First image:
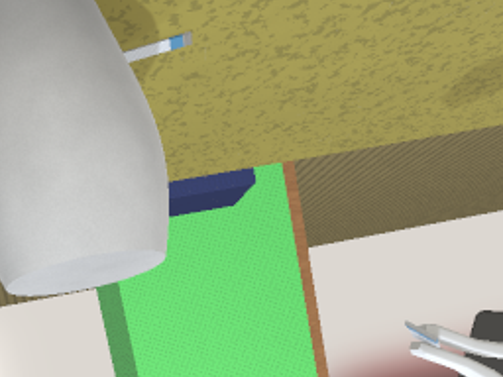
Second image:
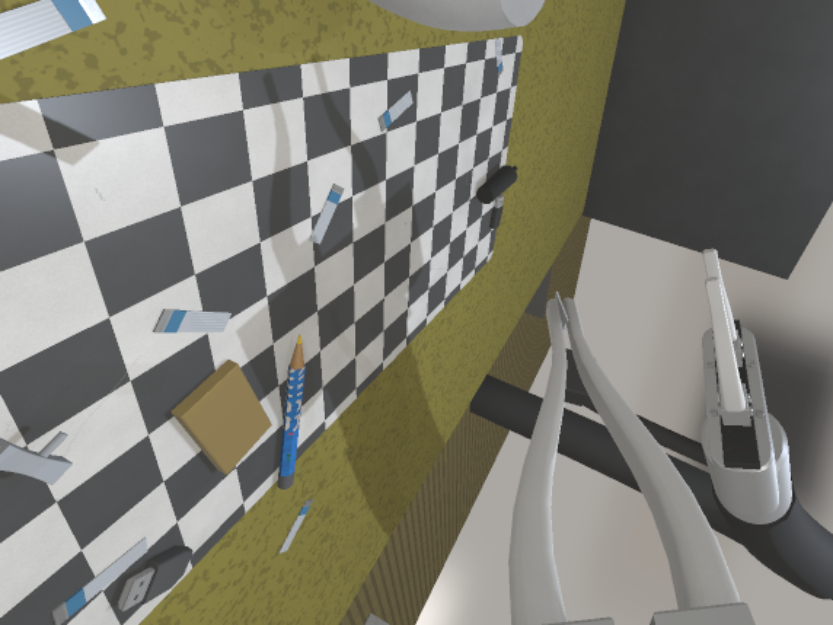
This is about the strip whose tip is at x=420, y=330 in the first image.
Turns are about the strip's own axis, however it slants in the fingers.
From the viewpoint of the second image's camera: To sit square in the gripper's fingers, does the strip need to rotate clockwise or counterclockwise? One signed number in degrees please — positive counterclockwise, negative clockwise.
-17
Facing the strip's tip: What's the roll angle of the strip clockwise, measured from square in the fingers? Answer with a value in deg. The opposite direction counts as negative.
+17
